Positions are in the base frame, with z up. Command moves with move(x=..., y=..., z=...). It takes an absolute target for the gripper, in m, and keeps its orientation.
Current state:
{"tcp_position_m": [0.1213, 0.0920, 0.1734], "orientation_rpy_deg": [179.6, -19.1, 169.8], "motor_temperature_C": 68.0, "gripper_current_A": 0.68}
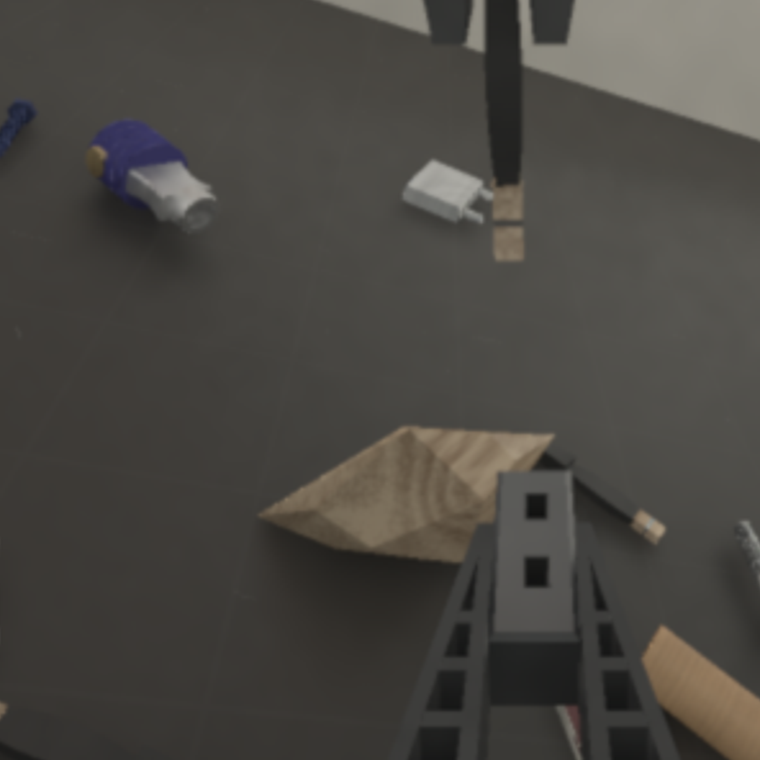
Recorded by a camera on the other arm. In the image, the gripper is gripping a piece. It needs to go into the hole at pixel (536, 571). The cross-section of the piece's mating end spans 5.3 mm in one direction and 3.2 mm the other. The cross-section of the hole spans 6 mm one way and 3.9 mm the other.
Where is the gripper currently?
[0.1213, 0.0920, 0.1734]

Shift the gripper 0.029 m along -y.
move(x=0.1213, y=0.0630, z=0.1734)
